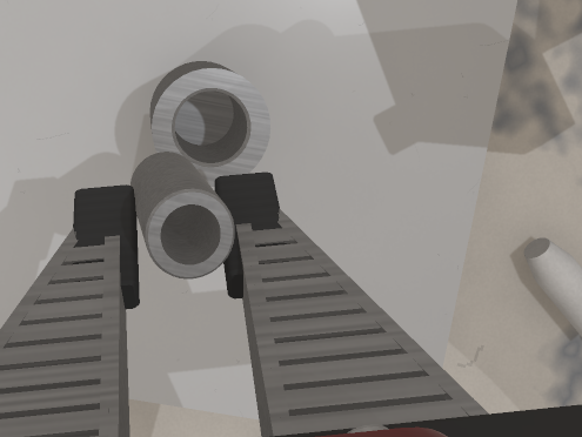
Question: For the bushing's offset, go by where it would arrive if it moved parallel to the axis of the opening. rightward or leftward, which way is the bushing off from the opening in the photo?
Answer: leftward
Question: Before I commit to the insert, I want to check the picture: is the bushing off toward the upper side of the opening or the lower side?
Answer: It's off toward the lower side in the picture.
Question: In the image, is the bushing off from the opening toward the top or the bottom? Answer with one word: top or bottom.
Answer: bottom
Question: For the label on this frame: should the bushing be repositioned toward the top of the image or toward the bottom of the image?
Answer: Top
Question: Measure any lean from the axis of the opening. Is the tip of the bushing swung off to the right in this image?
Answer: No.
